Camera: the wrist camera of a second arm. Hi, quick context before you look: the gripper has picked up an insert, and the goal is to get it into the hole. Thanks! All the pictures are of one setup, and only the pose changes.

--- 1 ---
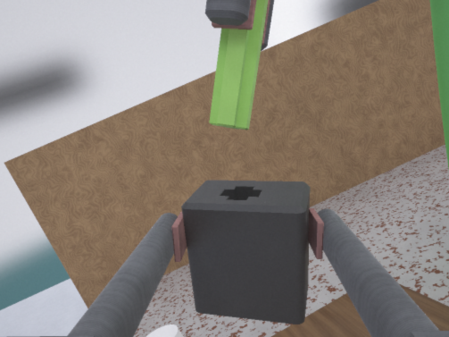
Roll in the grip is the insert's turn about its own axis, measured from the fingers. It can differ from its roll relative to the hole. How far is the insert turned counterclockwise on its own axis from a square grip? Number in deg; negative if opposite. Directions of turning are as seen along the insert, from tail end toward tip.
7
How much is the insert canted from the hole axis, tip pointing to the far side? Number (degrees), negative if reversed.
-12
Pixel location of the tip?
[229, 127]
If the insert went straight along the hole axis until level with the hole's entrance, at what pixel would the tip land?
[233, 192]

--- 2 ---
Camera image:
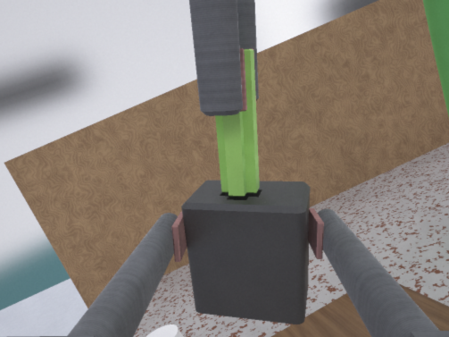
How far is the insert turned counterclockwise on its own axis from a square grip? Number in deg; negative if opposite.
0
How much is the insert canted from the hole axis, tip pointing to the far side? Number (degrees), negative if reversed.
0
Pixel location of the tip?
[240, 190]
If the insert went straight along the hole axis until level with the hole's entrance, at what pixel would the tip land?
[240, 192]

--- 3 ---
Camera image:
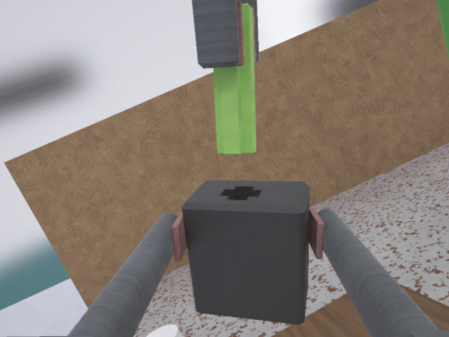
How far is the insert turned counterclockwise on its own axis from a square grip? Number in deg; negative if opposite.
0
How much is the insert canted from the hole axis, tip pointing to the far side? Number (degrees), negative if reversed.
-9
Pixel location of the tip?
[237, 153]
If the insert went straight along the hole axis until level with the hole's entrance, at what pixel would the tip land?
[239, 190]

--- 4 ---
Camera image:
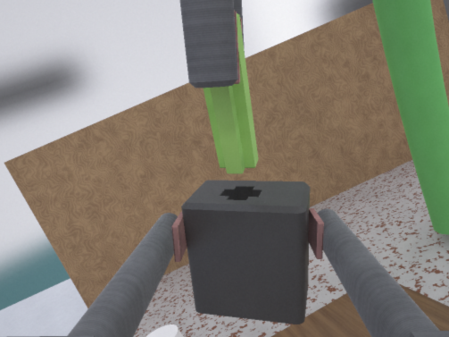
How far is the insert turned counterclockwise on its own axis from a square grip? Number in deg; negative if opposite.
-11
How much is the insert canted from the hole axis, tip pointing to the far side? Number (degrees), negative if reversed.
14
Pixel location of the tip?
[239, 164]
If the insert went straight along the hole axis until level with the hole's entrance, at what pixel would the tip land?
[241, 192]

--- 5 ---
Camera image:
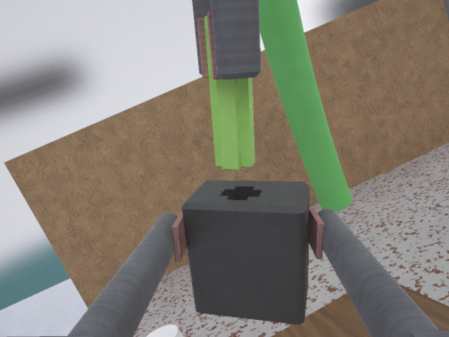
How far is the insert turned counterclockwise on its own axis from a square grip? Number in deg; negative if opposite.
-32
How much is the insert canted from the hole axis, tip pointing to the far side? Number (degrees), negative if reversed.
-1
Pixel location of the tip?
[235, 165]
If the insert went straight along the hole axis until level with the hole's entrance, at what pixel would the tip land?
[237, 193]

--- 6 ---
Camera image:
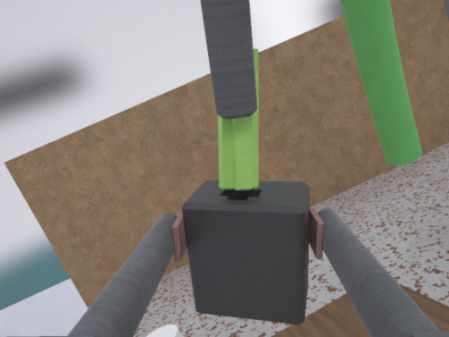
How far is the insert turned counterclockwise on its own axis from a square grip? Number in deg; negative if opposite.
13
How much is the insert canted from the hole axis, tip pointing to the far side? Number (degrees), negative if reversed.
-14
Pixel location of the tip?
[238, 188]
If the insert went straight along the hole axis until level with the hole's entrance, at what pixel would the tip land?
[239, 195]

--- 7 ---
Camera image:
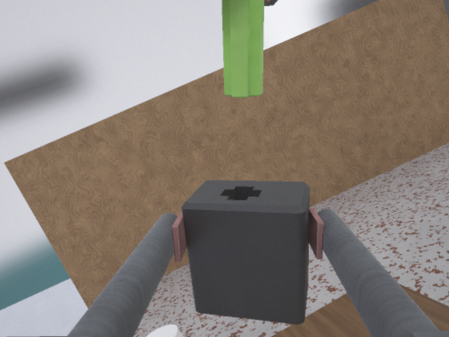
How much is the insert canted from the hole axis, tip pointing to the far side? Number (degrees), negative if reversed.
3
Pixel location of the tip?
[243, 95]
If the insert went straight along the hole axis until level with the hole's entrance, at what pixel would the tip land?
[248, 182]

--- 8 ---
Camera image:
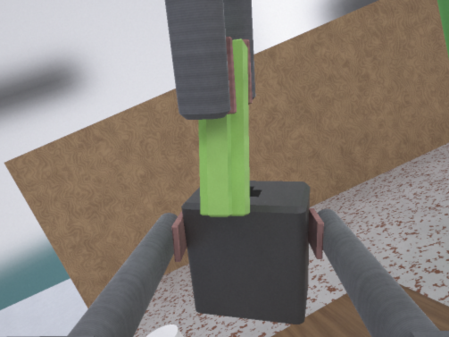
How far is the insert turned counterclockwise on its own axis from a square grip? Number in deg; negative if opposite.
0
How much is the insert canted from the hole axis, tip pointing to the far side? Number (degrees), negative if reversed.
-20
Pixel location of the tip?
[225, 214]
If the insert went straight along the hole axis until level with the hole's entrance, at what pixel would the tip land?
[226, 230]
